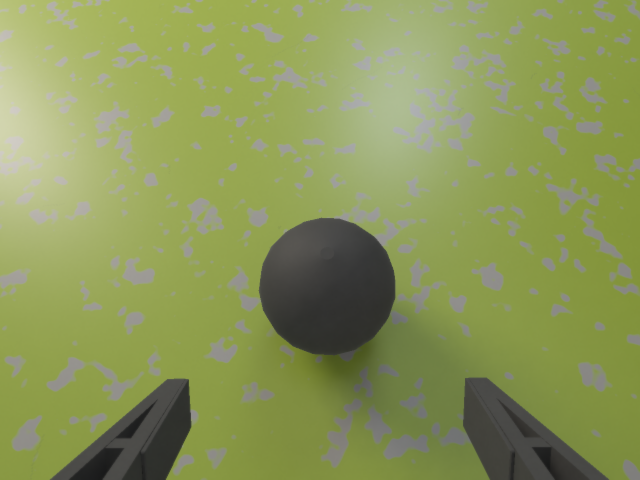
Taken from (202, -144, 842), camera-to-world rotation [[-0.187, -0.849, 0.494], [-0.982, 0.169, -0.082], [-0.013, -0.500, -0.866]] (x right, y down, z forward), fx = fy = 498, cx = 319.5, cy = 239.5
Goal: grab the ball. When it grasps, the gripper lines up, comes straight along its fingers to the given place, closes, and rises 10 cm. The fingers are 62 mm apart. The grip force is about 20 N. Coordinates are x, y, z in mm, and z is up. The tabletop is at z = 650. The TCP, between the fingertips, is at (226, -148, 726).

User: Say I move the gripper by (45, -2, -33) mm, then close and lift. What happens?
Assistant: It slips out of the fingers as they lift.

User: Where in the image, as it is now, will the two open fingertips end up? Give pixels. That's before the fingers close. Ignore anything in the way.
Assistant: (211, 284) and (399, 283)

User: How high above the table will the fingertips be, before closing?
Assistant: 43 mm
